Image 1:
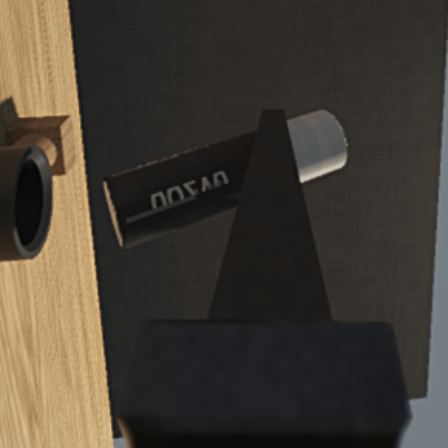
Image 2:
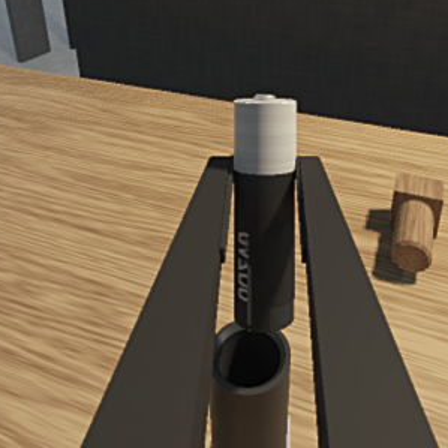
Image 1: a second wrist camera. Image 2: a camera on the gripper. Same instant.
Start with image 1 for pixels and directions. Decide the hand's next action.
Tilt the held workpiece's rear end 15 degrees down in the image and 15 degrees toward the camera, pivoting on its tip. Shift the held workpiece 4 mm up in the image and 2 mm toward the camera. Then push it straight in.
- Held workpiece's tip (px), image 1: [112, 213]
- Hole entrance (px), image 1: [34, 200]
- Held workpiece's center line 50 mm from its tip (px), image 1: [287, 153]
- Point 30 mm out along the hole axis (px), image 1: [162, 192]
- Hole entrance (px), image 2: [249, 353]
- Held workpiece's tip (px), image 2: [264, 316]
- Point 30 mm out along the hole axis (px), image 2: [249, 281]
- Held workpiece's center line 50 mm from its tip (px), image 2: [264, 150]
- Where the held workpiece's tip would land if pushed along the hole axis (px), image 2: [263, 357]
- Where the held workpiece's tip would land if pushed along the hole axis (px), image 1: [37, 219]

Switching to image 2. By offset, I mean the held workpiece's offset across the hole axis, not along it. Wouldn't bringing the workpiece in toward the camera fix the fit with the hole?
No

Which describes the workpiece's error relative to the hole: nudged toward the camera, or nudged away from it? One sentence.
It's nudged toward the camera.
